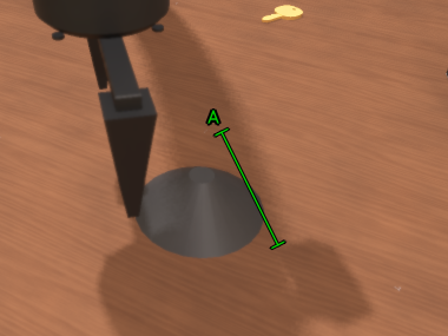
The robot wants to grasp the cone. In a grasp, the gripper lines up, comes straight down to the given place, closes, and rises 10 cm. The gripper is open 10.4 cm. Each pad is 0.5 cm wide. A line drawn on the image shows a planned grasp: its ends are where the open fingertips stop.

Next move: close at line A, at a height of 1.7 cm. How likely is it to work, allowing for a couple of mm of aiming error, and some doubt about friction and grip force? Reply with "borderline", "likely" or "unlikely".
unlikely
